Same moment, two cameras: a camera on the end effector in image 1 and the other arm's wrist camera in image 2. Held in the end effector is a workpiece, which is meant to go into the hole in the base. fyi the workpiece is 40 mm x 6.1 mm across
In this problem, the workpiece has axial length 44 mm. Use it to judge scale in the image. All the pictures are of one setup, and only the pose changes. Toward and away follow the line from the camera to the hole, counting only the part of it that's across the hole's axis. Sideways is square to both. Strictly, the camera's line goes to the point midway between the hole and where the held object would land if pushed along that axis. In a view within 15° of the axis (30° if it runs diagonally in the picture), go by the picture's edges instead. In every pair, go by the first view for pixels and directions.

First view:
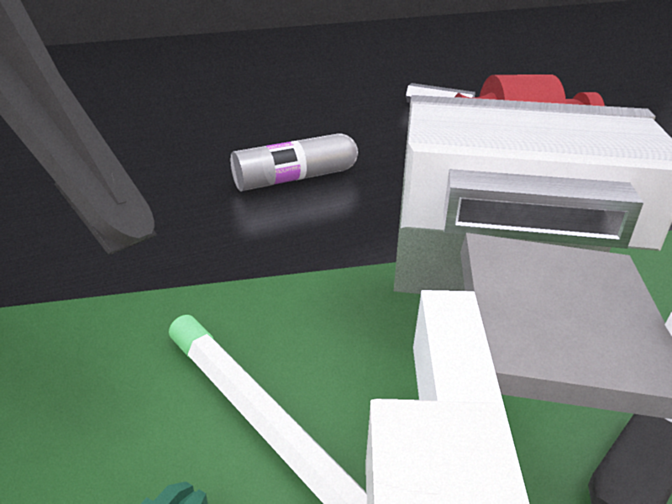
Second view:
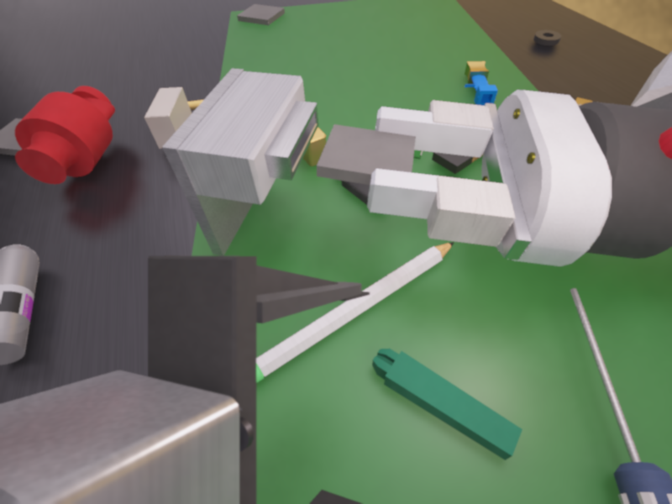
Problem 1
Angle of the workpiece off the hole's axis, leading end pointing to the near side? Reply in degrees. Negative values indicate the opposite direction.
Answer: 5
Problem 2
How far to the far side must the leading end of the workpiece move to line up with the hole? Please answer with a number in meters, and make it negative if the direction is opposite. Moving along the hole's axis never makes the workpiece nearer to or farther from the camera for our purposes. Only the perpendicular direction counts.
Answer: -0.004
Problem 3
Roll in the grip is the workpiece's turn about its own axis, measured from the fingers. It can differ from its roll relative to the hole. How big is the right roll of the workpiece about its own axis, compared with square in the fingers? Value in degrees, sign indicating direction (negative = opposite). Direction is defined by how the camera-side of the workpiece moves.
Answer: 5

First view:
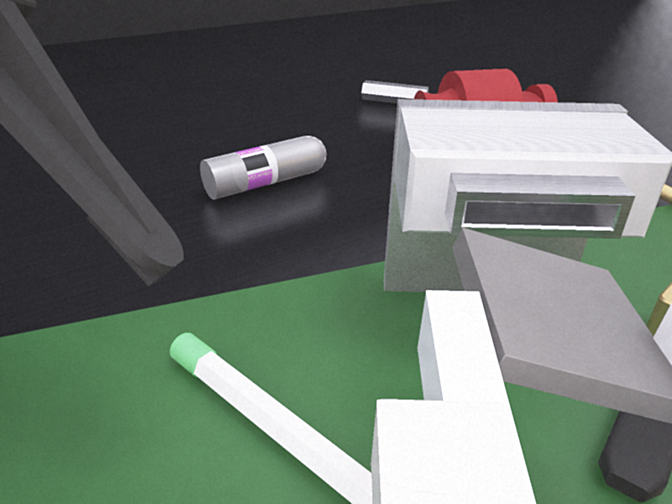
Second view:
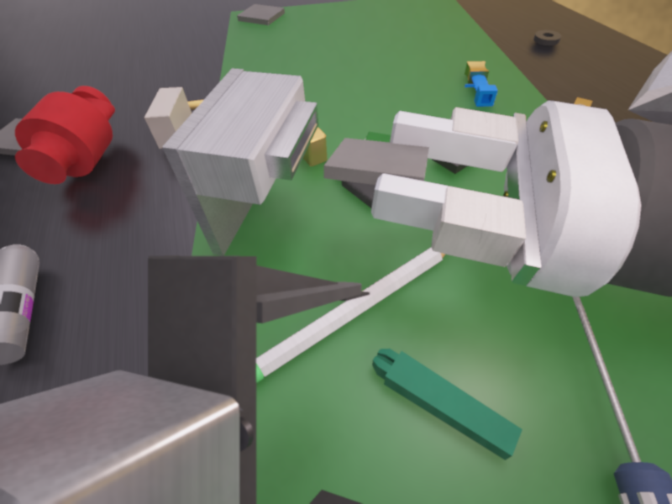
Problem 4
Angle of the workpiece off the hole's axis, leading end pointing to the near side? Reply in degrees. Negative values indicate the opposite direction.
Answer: 0
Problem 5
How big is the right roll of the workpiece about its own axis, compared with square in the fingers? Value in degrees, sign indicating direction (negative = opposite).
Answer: 17

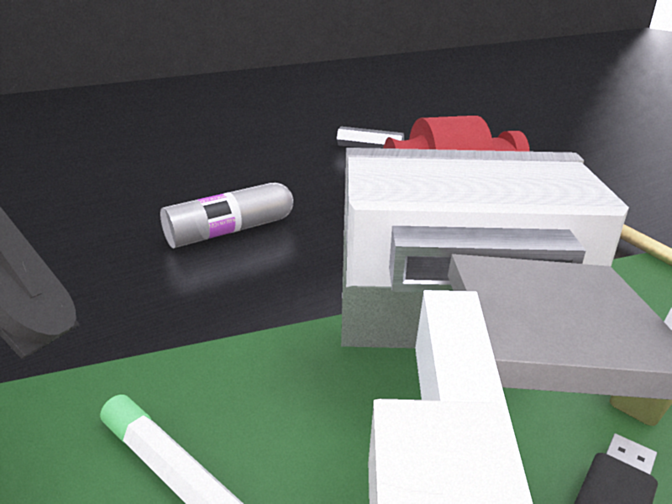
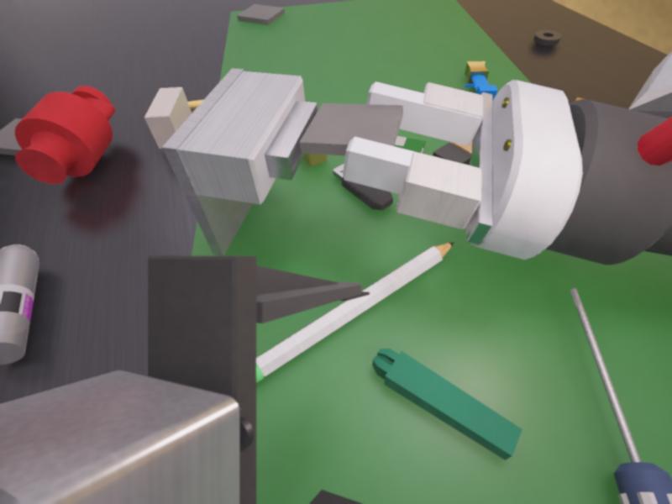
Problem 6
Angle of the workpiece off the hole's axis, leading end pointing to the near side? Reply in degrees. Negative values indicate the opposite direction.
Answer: -4
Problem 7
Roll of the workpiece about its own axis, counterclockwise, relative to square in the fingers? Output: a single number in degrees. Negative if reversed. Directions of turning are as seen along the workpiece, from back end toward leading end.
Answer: -3
